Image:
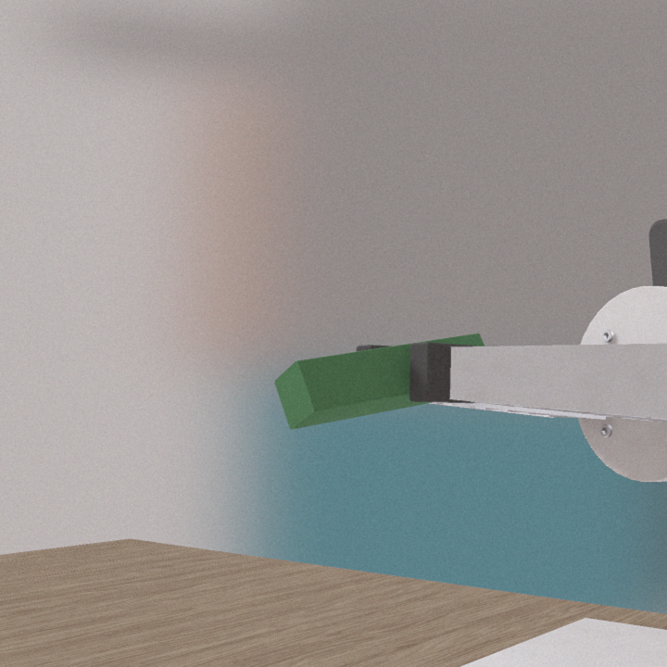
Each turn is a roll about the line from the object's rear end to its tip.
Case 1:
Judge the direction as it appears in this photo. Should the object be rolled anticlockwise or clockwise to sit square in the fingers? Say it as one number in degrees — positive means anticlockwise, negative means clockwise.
-23.1
